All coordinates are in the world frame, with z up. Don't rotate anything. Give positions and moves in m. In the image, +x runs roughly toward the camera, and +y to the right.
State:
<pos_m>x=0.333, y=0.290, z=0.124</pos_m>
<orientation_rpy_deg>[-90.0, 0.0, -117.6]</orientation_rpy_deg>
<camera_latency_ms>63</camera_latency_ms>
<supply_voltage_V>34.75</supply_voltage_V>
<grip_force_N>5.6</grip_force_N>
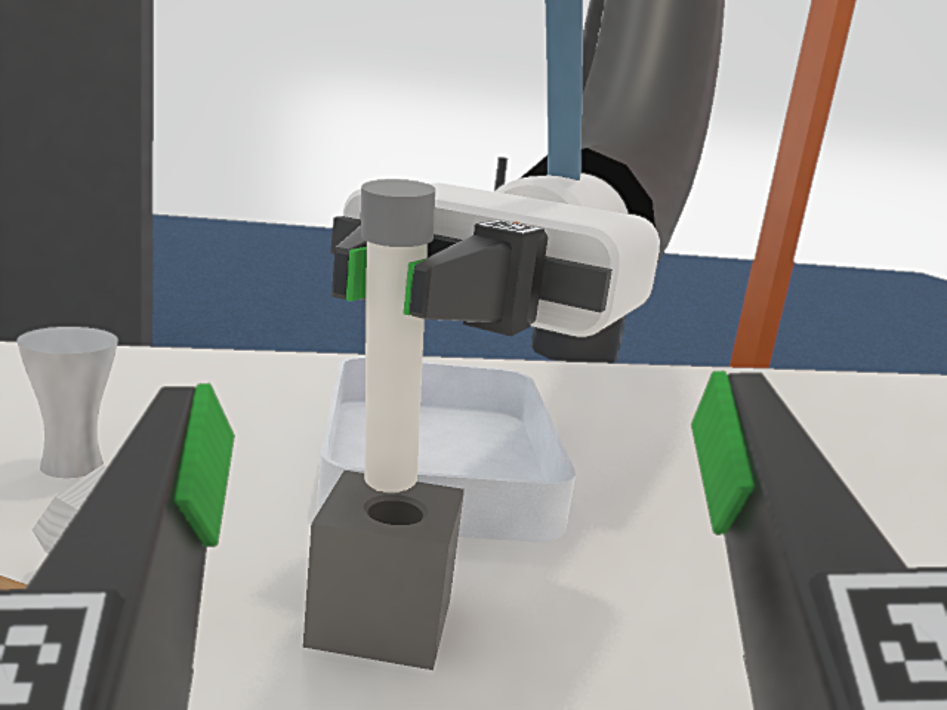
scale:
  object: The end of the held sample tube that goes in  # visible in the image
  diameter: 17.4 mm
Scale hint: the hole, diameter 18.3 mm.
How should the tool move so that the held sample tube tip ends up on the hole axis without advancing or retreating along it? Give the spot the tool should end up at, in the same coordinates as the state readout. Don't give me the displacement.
x=0.337, y=0.293, z=0.124
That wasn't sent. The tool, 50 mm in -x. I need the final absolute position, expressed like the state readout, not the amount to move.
x=0.283, y=0.290, z=0.124
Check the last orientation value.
[-90.0, 0.0, -117.6]
